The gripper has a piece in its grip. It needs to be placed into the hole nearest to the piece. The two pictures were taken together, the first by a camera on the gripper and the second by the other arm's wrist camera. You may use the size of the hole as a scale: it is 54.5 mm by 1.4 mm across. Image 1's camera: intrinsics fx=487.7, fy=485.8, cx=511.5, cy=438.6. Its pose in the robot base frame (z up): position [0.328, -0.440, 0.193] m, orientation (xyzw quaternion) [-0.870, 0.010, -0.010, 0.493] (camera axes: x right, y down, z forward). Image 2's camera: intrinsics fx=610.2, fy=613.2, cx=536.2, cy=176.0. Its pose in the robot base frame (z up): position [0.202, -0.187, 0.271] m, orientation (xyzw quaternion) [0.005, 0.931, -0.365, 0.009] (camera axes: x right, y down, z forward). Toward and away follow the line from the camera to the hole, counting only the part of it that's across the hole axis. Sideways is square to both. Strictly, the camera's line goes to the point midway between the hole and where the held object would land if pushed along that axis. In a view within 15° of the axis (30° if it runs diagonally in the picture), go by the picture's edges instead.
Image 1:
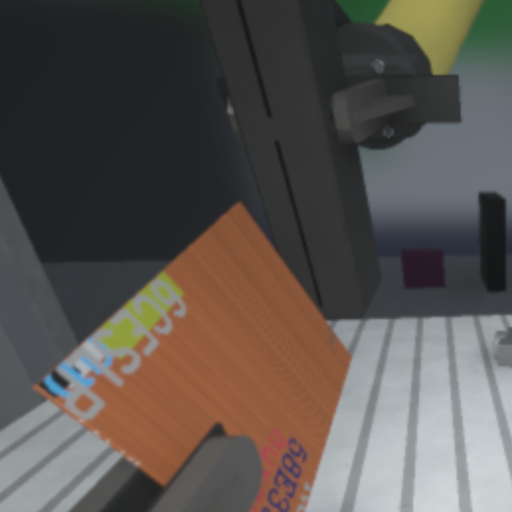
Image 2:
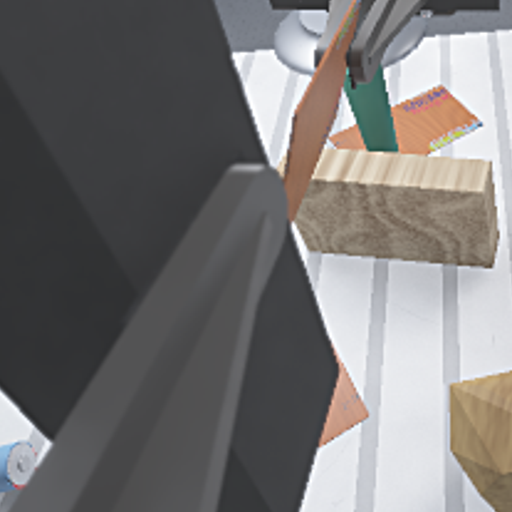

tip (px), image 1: (301,288)
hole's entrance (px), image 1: (301,232)
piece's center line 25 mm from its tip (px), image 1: (279,329)
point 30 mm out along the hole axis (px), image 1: (270,262)
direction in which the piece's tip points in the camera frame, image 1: [-0.08, -0.67, 0.74]
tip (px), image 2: (280,203)
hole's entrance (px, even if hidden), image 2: (256,274)
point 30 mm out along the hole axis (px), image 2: (301,180)
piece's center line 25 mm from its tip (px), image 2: (305,147)
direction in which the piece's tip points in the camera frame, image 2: [0.05, 0.59, -0.81]
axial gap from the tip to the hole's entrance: 30.7 mm
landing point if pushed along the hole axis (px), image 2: (232,300)
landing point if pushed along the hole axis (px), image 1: (328,254)
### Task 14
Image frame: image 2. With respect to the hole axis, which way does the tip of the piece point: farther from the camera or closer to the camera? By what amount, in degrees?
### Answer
4 degrees closer
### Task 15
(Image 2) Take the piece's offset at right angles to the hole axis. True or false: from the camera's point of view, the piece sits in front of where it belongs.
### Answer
False
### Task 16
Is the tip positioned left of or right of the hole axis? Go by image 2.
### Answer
left
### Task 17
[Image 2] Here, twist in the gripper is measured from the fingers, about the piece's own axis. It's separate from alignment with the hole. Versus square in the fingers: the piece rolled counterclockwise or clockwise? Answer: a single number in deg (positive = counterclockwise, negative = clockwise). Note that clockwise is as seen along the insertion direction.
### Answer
20
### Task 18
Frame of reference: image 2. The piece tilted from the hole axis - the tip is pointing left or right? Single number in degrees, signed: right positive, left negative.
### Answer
1
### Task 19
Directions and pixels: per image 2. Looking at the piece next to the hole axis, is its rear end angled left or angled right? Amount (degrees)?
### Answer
1 degree left
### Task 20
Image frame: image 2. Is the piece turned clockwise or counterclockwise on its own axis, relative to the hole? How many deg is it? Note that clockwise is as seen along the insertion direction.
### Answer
20 degrees counterclockwise
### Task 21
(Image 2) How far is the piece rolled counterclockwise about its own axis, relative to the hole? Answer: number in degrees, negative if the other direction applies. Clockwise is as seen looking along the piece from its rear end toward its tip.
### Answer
20
